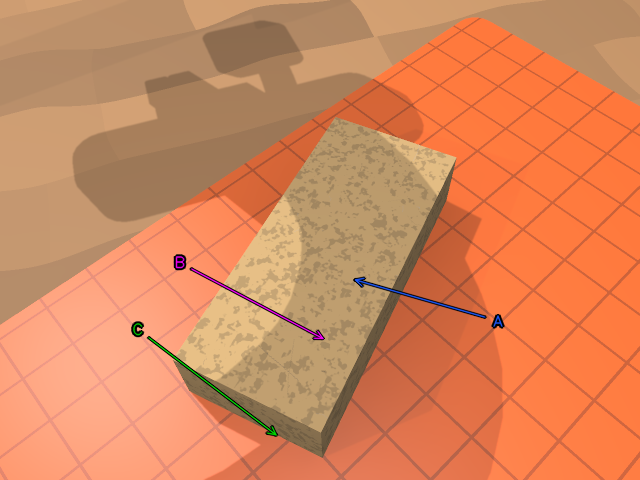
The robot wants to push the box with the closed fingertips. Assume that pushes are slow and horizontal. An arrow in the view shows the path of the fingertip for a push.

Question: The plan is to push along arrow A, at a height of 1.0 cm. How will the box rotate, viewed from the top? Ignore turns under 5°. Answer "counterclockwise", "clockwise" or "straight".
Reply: straight
